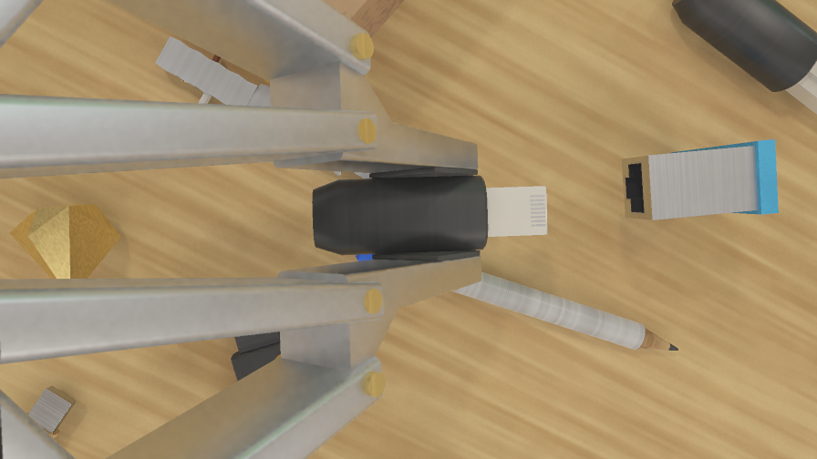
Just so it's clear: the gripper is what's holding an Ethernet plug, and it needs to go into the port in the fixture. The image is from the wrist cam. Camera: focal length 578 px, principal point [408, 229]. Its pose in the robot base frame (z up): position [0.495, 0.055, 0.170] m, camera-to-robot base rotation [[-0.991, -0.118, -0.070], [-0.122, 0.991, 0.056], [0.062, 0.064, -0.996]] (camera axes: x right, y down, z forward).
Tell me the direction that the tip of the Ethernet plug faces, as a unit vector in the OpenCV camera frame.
[1.00, -0.04, 0.06]

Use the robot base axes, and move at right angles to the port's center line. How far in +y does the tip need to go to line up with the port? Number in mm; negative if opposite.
-3

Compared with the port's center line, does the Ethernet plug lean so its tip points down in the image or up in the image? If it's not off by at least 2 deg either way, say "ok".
Down

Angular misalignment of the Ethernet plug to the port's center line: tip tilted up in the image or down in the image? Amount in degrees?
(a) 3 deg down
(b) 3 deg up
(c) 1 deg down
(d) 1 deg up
a

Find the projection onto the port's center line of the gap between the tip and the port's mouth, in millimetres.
24

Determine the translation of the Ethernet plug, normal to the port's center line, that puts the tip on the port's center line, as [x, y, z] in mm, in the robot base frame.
[0.7, -3.2, -0.1]

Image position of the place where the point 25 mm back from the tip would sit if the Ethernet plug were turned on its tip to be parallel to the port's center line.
[441, 220]

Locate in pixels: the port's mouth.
[636, 188]

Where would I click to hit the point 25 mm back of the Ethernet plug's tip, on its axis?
[441, 213]

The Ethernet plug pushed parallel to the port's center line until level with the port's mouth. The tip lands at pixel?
[637, 201]

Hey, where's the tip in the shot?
[543, 210]

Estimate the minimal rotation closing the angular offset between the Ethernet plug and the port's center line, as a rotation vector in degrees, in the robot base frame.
[0, 0, 3]

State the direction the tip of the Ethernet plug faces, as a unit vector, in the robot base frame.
[-0.99, -0.15, 0.00]
